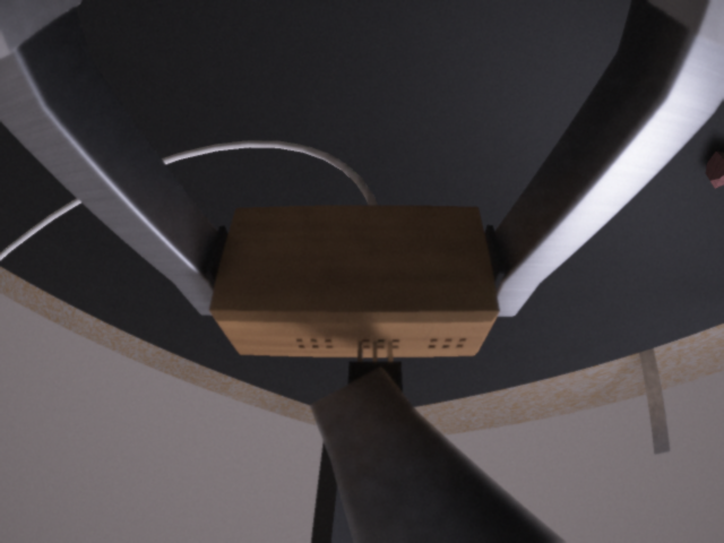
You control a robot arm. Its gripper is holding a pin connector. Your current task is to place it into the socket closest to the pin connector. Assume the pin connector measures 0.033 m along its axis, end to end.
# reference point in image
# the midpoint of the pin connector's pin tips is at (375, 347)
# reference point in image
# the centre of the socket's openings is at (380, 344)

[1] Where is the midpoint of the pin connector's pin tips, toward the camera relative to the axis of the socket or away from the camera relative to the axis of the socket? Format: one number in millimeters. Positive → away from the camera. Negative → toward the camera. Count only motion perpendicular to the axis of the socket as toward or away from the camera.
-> 0
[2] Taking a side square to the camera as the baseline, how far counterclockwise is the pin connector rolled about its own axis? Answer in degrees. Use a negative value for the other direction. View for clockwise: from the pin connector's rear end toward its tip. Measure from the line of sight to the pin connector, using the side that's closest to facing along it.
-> 0
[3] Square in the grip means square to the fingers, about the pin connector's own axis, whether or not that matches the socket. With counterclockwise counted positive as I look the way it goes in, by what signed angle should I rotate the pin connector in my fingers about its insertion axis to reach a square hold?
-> 19°
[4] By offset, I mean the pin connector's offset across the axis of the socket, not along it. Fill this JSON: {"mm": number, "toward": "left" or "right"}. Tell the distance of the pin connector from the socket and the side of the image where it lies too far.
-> {"mm": 1, "toward": "left"}
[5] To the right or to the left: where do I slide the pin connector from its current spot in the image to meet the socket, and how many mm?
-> To the right, 1 mm
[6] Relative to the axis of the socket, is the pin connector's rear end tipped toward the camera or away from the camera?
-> Toward
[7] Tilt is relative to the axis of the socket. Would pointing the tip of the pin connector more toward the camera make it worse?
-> No
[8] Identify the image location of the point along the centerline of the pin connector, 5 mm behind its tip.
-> (375, 363)
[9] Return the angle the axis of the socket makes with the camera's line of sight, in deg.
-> 65
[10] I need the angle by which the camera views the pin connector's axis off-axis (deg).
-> 51
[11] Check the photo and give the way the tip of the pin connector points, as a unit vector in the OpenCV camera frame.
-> [0.01, -0.65, 0.76]
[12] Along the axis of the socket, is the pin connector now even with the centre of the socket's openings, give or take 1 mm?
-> Yes
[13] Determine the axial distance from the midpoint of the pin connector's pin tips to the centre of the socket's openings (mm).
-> 1
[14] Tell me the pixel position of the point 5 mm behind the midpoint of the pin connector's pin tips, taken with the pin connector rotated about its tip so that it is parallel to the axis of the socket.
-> (375, 366)
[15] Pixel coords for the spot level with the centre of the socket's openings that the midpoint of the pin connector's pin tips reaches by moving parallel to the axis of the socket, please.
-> (375, 344)
